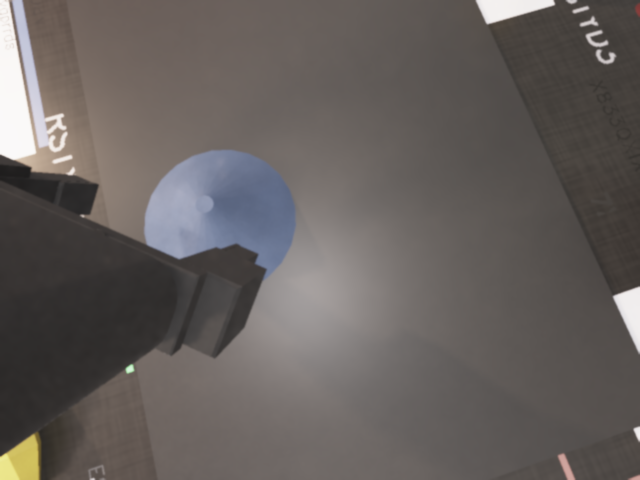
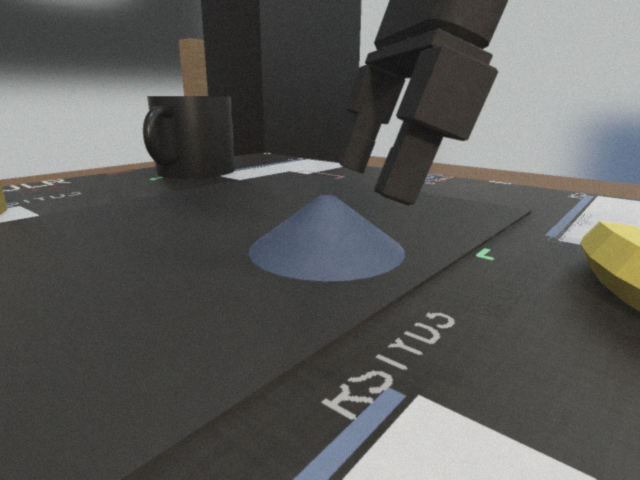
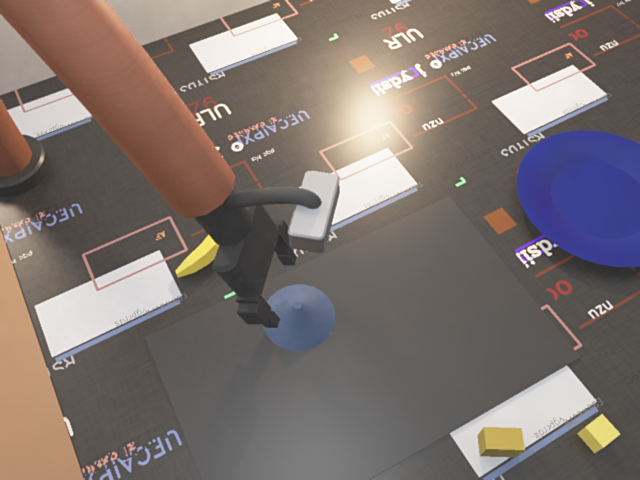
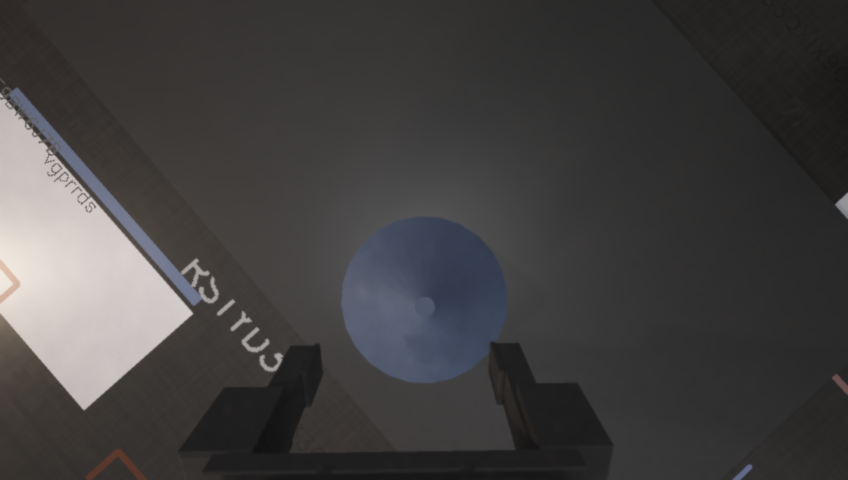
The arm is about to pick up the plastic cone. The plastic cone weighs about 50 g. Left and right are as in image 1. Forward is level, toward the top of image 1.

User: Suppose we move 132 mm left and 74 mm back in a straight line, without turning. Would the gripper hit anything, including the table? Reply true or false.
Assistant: false
